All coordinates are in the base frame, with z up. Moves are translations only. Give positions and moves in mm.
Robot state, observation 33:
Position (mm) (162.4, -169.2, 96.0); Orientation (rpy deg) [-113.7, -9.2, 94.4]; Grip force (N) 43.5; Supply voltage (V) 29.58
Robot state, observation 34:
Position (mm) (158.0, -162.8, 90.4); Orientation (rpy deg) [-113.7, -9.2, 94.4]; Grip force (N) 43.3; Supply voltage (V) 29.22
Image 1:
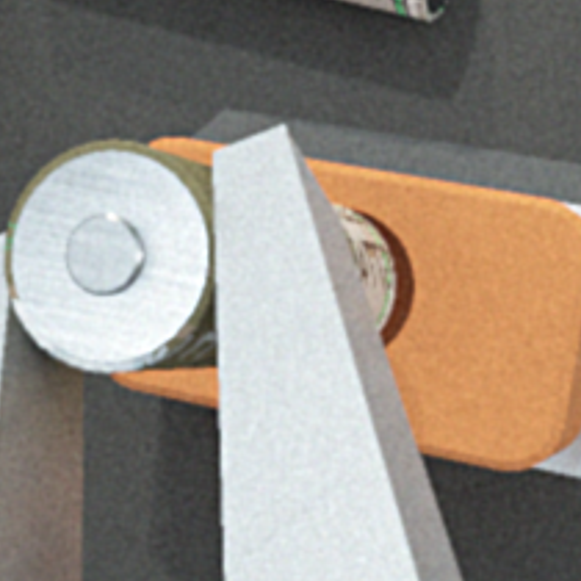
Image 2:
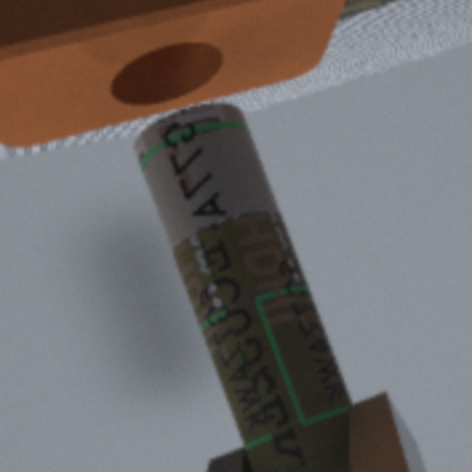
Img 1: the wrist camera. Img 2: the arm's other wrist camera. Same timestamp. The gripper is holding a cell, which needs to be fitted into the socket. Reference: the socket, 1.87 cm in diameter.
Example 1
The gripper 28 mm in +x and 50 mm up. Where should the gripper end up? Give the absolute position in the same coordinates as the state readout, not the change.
(186.0, -162.8, 140.4)
